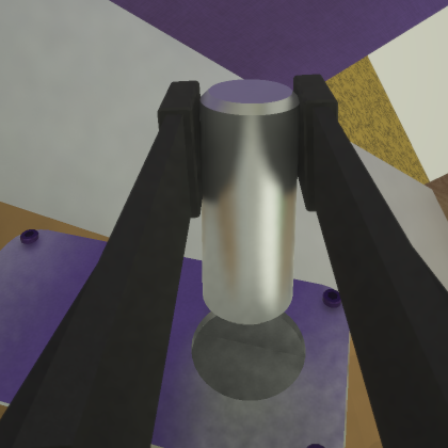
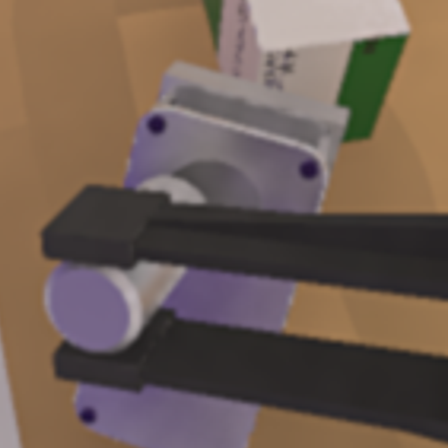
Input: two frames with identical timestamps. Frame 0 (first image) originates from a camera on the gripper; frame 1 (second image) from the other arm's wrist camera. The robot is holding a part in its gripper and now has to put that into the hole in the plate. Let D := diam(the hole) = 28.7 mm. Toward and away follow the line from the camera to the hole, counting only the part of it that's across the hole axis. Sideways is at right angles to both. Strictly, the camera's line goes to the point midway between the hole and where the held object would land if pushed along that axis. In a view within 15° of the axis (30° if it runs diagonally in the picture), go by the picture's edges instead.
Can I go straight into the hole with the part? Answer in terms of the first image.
No. Tilt the part's rear end 6° nearer to the camera, pivoting on its tip. Shift the part 9.7 mm nearer to the camera. Then push it straight in.

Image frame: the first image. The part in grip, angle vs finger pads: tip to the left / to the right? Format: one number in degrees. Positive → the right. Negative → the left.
-3
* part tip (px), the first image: (247, 296)
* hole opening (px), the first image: (248, 345)
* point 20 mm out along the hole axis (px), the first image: (251, 282)
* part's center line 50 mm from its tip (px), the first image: (249, 119)
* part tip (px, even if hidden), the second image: (172, 215)
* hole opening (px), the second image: (211, 209)
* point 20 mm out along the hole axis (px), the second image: (196, 236)
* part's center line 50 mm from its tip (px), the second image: (101, 295)
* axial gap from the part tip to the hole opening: 5.8 mm
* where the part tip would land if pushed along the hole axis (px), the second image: (176, 207)
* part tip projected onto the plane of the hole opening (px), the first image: (246, 313)
